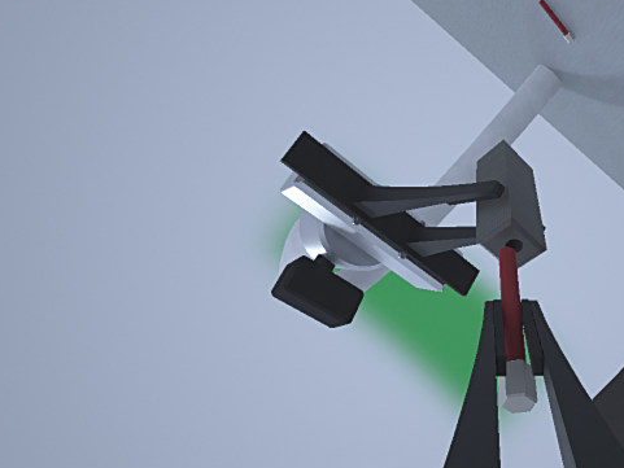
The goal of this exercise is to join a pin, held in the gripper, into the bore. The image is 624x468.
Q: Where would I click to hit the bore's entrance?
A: (514,246)
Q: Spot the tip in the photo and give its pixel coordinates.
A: (507,252)
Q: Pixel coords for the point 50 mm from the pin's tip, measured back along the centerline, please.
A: (516,383)
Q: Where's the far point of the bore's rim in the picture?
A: (514,253)
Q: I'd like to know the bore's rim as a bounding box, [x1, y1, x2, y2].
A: [504, 239, 523, 253]
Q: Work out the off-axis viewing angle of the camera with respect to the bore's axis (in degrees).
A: 40 degrees
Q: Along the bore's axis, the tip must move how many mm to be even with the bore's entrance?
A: 5.5 mm
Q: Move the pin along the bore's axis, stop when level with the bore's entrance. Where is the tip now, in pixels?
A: (506,241)
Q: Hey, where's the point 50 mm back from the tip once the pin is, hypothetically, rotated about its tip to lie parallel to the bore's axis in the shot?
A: (516,383)
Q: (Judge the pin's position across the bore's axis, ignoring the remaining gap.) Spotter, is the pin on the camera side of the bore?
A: Yes
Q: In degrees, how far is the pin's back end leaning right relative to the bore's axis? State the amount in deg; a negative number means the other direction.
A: 0
